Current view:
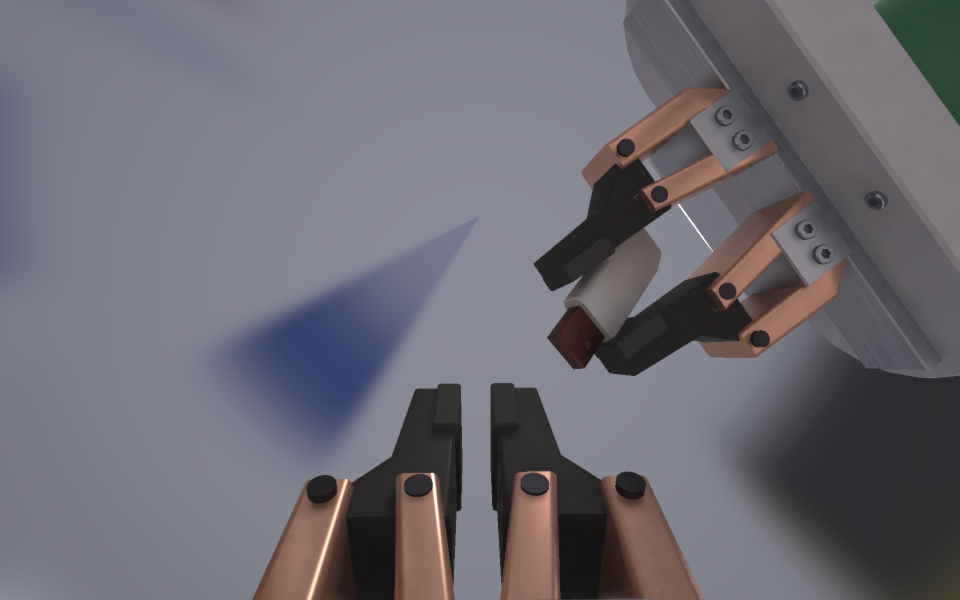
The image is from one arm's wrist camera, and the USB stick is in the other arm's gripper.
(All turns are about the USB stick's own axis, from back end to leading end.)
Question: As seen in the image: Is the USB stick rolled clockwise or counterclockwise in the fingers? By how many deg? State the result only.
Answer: 10° clockwise
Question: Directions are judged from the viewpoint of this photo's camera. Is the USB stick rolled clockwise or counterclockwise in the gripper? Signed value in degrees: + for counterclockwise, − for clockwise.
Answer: -10
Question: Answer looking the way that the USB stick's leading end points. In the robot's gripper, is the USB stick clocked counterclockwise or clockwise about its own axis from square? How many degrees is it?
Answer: 10° counterclockwise
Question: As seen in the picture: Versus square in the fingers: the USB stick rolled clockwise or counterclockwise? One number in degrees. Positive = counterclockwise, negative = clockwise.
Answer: -10
